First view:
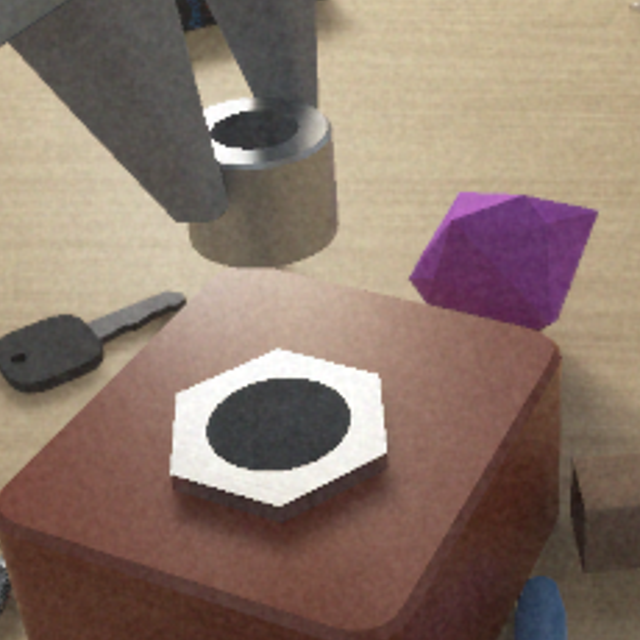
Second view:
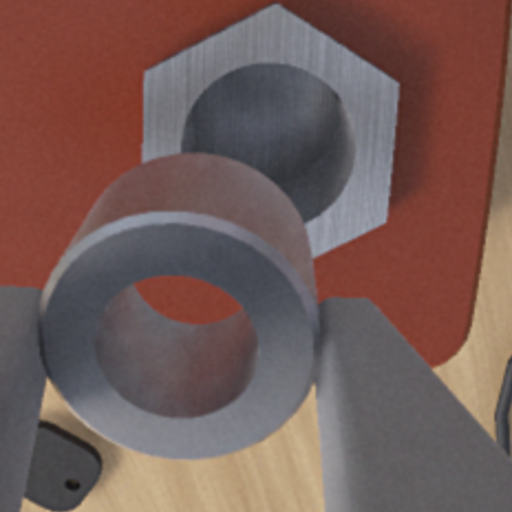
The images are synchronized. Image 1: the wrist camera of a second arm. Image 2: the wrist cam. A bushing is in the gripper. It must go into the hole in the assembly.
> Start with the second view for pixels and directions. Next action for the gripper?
Move the bushing 8.9 mm right and 3.6 mm closer to the camera. Then guide it straight in.
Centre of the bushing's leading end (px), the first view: [264, 228]
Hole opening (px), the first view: [278, 422]
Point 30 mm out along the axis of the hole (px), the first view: [260, 283]
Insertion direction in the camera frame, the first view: [0.02, 0.83, 0.55]
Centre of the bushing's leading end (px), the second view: [194, 265]
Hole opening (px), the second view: [268, 149]
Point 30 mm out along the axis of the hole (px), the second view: [277, 220]
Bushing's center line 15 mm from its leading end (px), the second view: [180, 330]
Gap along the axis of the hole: 34.6 mm
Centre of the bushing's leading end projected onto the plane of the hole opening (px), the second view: [207, 172]
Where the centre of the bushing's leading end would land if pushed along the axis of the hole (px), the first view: [284, 387]
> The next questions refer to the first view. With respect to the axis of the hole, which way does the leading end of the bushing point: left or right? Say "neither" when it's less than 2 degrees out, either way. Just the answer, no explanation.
neither
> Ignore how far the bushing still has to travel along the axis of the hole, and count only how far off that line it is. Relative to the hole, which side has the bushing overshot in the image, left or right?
Right
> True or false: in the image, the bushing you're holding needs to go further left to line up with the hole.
True
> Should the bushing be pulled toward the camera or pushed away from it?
pulled
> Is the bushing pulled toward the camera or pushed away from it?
pushed
